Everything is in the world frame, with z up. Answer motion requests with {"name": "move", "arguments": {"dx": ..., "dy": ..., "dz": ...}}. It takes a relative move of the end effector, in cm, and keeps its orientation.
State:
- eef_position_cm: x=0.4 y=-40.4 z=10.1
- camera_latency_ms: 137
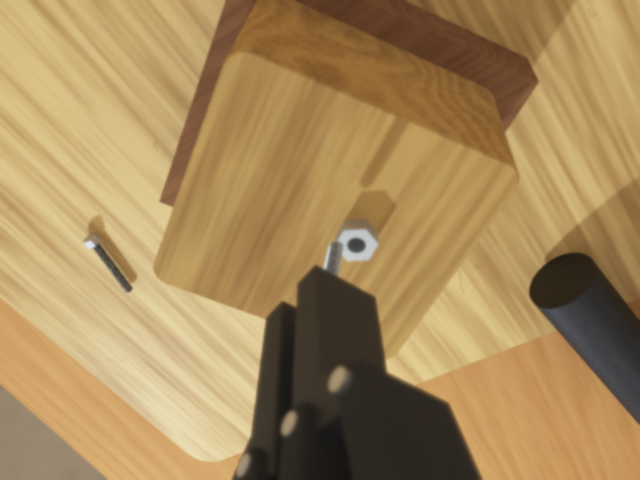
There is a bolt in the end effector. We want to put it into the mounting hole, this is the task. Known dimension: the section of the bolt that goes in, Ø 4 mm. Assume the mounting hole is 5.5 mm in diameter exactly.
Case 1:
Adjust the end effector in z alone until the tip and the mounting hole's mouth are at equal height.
{"name": "move", "arguments": {"dx": 0.0, "dy": 0.0, "dz": -0.3}}
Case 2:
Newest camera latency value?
137 ms
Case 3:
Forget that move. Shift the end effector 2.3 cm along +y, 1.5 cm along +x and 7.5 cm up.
{"name": "move", "arguments": {"dx": 1.5, "dy": 2.3, "dz": 7.5}}
